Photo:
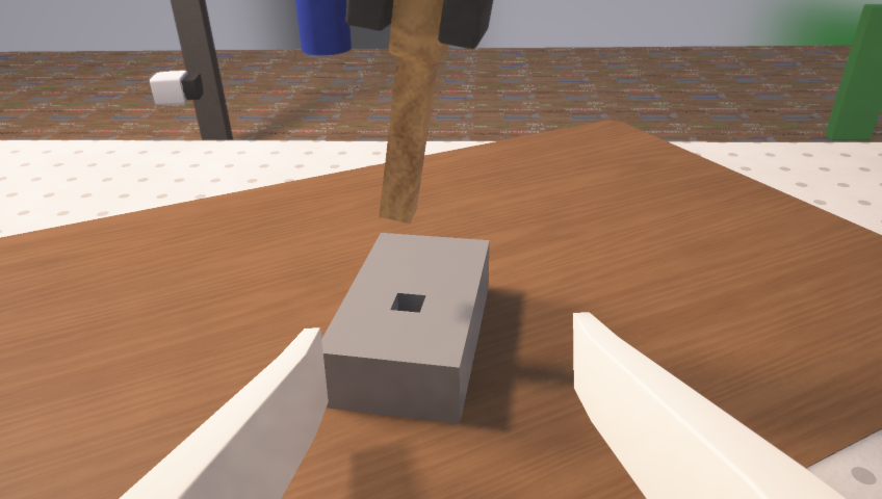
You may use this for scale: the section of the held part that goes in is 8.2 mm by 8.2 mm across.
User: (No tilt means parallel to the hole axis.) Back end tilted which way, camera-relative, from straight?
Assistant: Toward the camera.
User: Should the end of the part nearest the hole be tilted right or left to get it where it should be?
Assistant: right
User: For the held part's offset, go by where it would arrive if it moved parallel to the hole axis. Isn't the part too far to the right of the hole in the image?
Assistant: No
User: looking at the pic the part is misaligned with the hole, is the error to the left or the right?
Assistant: to the left
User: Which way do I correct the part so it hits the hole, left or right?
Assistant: right
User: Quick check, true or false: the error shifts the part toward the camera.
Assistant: True
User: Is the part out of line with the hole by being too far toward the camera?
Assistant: Yes
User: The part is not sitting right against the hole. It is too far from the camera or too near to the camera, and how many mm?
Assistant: Too near to the camera, by 2.2 mm.
